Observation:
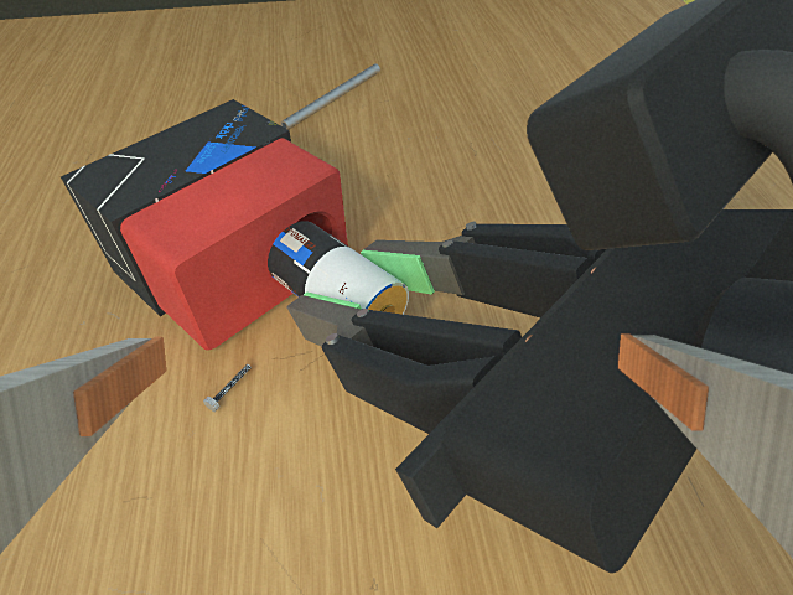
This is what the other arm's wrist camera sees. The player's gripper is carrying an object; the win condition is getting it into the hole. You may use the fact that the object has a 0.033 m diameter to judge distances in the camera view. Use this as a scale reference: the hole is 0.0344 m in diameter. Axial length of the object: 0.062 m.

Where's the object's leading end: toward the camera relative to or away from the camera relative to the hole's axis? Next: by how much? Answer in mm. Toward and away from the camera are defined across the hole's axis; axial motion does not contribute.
7.2 mm toward

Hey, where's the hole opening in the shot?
(309, 246)

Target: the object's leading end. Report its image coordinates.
(294, 251)

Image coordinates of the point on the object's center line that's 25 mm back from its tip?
(329, 275)

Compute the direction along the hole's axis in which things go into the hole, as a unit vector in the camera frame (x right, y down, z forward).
[-0.73, -0.50, 0.46]

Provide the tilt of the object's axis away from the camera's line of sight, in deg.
51

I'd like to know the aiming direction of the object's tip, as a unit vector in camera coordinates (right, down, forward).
[-0.73, -0.50, 0.46]

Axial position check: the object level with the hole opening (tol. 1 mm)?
Yes

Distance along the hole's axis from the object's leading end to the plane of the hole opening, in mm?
0.1 mm

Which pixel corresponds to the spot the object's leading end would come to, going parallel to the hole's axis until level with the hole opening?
(294, 251)

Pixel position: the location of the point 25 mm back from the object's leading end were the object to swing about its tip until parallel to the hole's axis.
(329, 275)

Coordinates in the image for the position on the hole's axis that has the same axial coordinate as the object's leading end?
(309, 246)
